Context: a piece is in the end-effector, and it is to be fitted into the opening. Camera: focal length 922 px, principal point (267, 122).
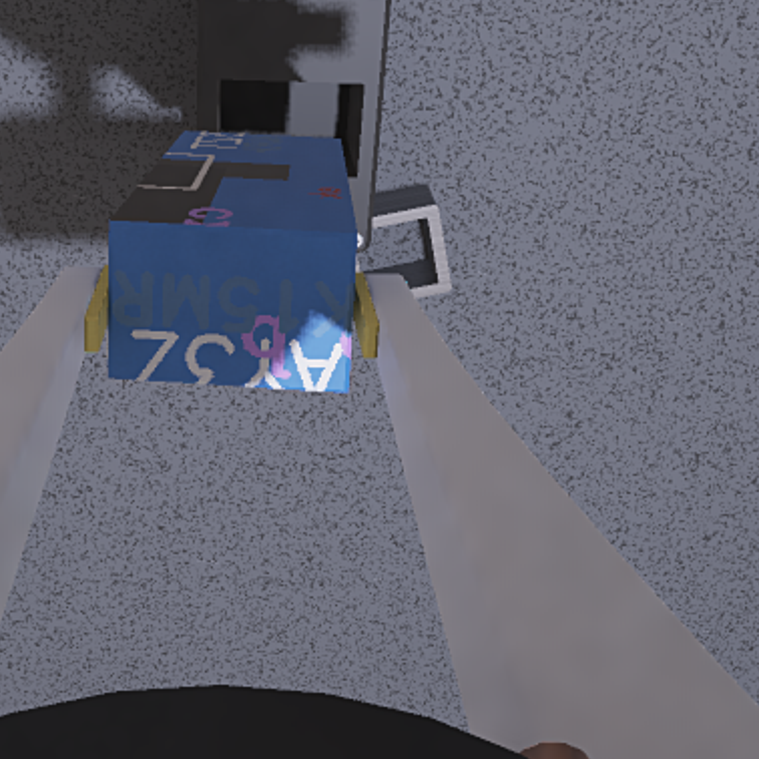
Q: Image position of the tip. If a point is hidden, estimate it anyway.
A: (260, 185)

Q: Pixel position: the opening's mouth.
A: (289, 129)

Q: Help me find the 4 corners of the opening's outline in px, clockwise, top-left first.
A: (217, 79), (364, 83), (357, 178), (215, 174)

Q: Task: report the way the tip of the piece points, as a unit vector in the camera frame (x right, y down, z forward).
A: [0.05, -0.15, 0.99]

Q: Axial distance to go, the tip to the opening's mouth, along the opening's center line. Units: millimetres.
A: 36.4 mm

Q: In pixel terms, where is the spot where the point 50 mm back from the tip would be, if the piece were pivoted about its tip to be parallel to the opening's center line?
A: (263, 287)

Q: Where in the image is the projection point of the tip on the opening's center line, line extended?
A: (295, 180)

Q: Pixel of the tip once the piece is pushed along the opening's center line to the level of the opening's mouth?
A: (258, 134)

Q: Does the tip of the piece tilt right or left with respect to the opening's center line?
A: Right

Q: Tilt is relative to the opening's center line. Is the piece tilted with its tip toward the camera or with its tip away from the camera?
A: It's tilted 11° with its tip away from the camera.

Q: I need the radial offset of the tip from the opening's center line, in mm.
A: 8.8 mm
